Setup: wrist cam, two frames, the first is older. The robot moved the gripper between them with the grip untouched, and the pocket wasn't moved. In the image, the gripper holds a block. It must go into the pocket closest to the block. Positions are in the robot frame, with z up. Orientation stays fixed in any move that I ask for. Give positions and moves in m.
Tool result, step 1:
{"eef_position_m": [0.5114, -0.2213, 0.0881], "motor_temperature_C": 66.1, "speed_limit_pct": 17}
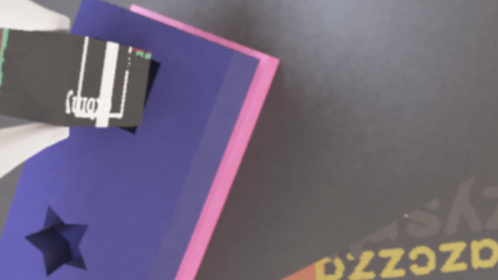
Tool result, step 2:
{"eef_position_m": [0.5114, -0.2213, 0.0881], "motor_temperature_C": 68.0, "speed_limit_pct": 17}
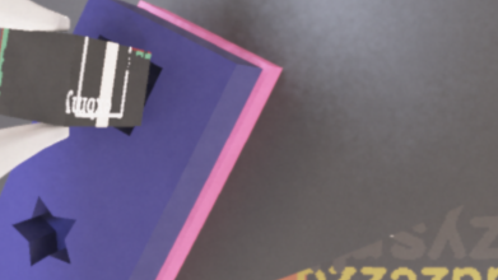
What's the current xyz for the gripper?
[0.5114, -0.2213, 0.0881]
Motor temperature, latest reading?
68.0 C
